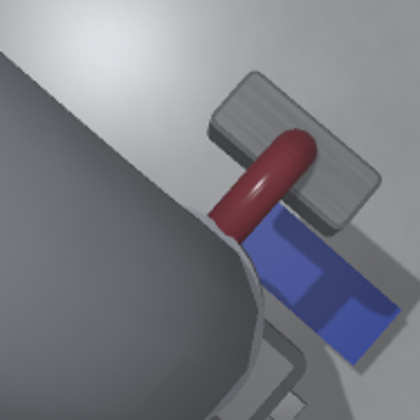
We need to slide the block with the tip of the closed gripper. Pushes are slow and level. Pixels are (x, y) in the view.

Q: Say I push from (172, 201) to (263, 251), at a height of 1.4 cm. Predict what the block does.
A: It slides along with almost no turn.
